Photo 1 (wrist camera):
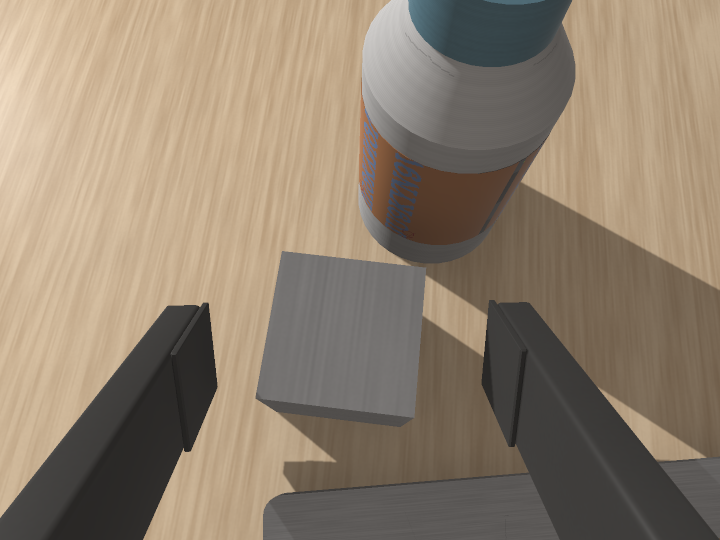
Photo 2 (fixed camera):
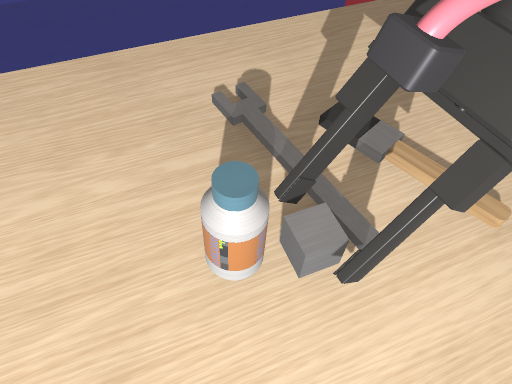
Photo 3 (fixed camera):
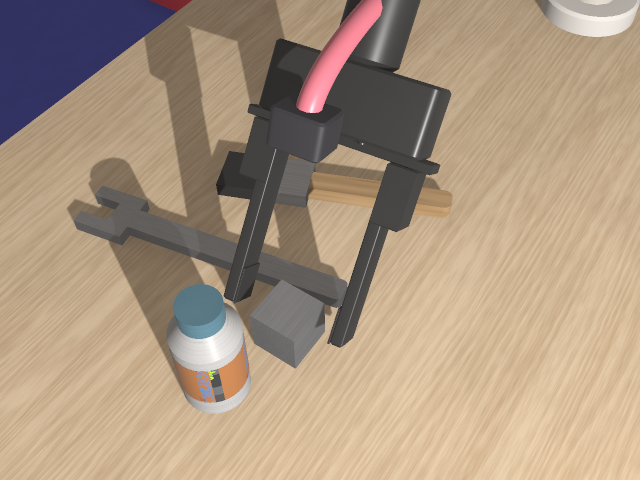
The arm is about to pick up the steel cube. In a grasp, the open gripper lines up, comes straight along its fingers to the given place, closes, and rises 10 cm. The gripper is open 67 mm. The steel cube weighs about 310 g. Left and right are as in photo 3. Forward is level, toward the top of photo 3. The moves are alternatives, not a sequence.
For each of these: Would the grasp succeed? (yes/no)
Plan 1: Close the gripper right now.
yes
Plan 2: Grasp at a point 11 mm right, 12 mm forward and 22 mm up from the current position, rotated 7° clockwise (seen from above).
no
